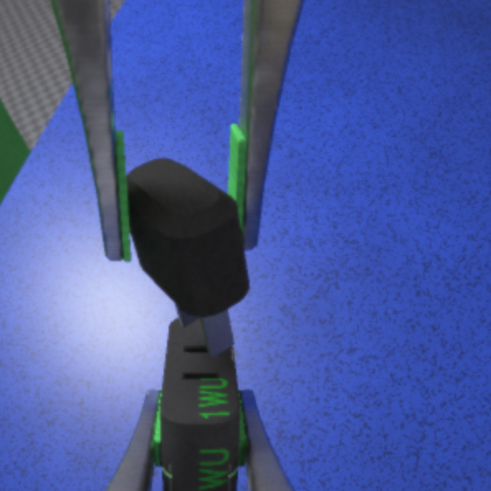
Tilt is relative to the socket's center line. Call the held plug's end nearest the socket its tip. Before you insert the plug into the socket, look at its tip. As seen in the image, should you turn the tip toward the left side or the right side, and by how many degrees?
The left side, 9.3 degrees
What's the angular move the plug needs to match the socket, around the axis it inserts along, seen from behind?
31.3 degrees clockwise
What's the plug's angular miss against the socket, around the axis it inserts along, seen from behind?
31.3 degrees counterclockwise
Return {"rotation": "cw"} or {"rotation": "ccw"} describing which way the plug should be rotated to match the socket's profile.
{"rotation": "cw"}
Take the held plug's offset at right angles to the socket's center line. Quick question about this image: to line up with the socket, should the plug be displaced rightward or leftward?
It should be displaced leftward.
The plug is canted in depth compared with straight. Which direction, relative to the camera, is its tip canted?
Away from the camera
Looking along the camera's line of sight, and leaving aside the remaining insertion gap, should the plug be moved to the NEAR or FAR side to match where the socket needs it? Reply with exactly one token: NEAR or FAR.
NEAR
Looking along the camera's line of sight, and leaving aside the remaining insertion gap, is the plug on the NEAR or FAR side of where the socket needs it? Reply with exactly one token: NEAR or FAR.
FAR
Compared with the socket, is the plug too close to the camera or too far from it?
Too far
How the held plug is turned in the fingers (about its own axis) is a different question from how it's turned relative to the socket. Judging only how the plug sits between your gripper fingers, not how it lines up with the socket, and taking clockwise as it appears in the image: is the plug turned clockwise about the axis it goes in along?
No
